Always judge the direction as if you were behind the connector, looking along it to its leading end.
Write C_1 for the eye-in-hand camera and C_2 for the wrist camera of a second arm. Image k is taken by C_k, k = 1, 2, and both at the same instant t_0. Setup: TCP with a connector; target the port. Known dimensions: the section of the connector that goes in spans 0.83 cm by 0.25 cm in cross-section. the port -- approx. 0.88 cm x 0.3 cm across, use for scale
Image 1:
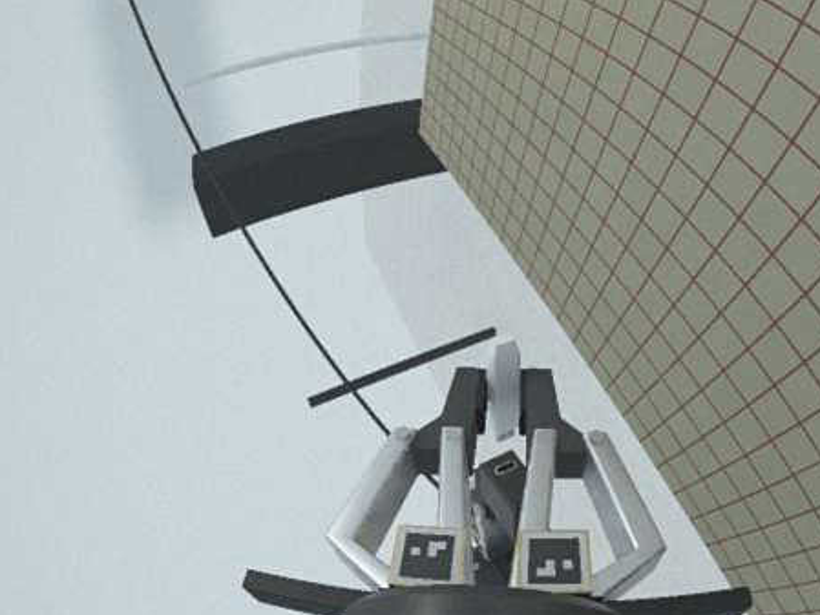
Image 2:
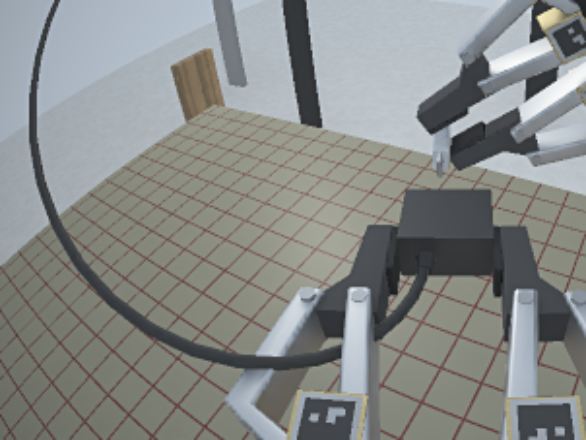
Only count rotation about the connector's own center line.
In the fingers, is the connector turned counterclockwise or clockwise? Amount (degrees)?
Counterclockwise, 31.0°
